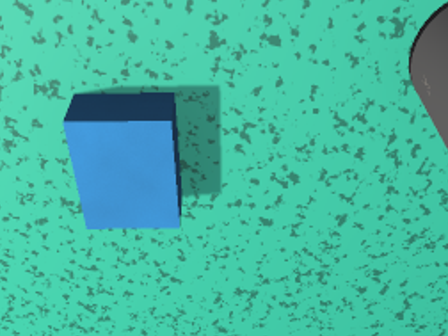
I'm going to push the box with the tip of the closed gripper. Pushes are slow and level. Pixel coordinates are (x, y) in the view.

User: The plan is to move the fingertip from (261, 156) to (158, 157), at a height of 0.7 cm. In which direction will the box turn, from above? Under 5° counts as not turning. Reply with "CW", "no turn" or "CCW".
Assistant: no turn

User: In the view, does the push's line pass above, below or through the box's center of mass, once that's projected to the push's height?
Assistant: Through it

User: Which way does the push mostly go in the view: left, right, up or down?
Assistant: left
